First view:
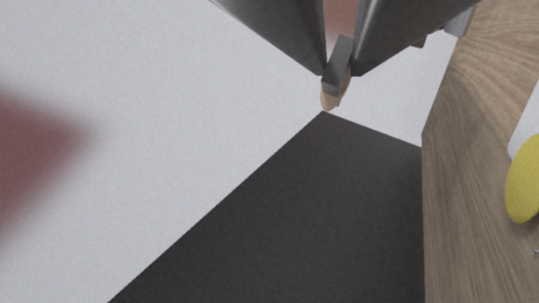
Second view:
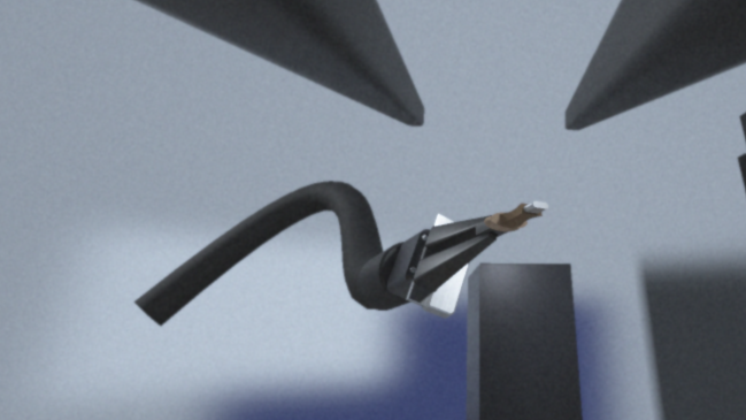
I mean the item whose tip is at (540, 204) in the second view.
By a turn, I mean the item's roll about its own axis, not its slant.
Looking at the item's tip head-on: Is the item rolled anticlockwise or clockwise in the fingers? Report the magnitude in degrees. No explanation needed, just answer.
20° anticlockwise
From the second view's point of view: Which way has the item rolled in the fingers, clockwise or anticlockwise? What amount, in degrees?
20° anticlockwise
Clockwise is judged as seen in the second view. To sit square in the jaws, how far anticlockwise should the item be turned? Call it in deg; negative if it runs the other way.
-20
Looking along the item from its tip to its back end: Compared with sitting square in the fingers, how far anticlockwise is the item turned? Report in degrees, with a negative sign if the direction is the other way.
20
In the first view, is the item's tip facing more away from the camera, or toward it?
away
